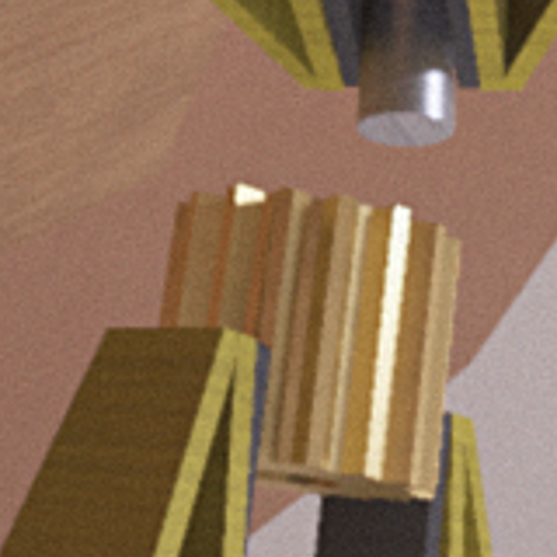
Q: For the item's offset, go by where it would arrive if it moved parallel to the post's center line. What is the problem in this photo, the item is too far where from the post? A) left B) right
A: A

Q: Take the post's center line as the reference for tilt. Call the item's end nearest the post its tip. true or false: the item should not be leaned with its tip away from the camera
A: false

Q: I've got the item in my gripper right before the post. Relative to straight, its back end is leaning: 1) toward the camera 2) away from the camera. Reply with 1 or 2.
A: 2

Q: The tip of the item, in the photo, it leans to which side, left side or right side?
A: right
